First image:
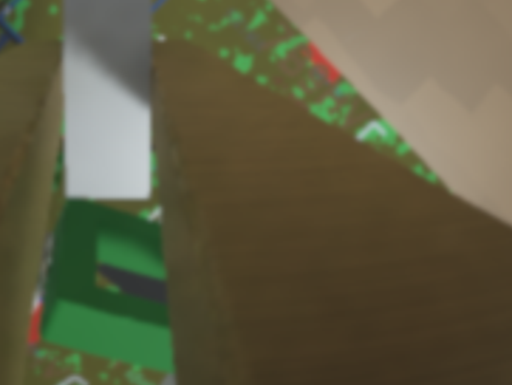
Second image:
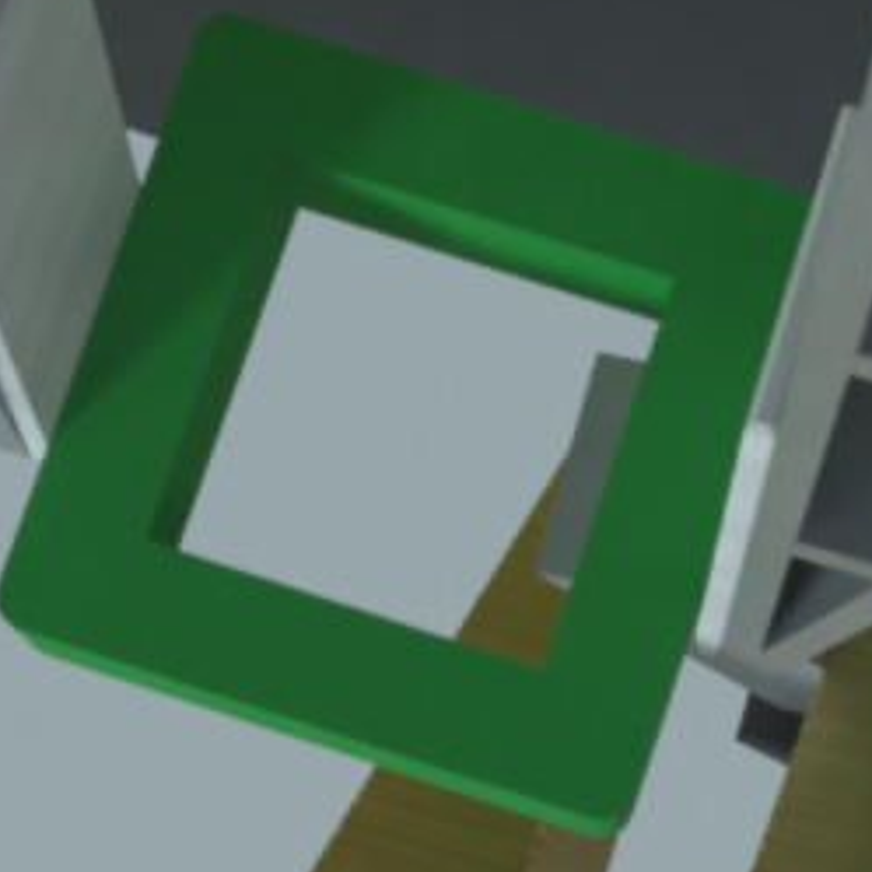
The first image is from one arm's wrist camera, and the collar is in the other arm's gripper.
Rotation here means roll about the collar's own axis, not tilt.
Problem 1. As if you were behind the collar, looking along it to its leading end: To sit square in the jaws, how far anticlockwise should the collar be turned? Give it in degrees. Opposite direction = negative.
+2
